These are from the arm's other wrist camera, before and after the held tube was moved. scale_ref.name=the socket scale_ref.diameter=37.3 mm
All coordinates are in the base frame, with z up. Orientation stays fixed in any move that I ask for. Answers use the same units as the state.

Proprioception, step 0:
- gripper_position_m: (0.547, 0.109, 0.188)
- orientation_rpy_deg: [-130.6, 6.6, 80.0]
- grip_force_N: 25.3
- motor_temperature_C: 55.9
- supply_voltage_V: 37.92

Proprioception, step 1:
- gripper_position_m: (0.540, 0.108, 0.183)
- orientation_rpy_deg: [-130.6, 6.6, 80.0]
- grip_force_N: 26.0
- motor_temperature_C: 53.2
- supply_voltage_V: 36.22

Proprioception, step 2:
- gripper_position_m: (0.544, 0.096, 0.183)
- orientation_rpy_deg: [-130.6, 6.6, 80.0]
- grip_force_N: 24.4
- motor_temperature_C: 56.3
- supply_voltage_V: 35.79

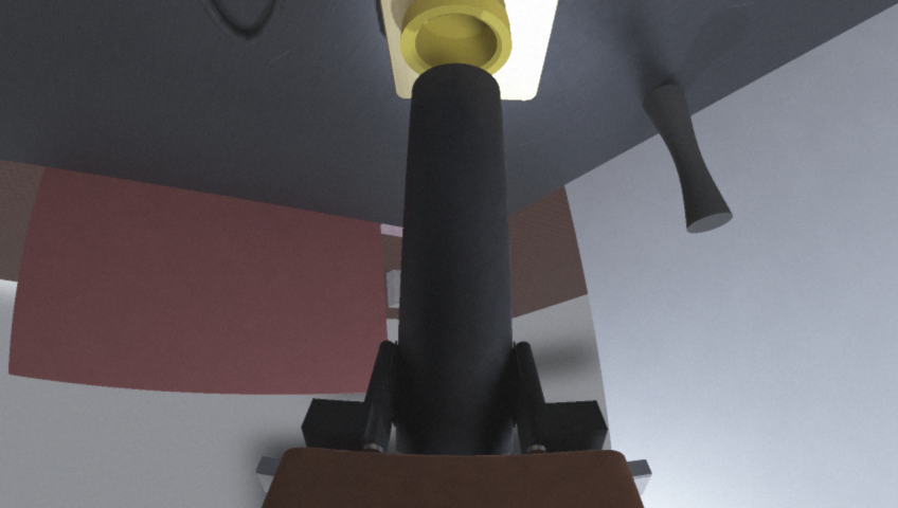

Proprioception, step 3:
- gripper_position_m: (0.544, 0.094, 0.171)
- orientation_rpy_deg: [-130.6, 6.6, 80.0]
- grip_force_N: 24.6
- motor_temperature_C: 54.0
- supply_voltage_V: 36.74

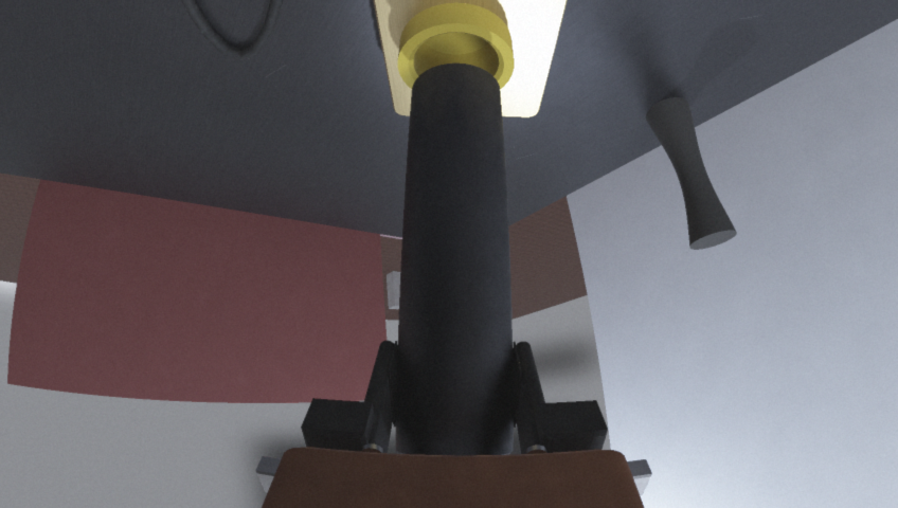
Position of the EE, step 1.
(0.540, 0.108, 0.183)
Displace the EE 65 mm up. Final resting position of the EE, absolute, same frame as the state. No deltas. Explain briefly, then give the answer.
Now at (0.544, 0.094, 0.171)
Move by (0.000, 0.000, 0.065)
x: 0.544 + 0.000 = 0.544
y: 0.094 + 0.000 = 0.094
z: 0.171 + 0.065 = 0.236
Final answer: (0.544, 0.094, 0.236)
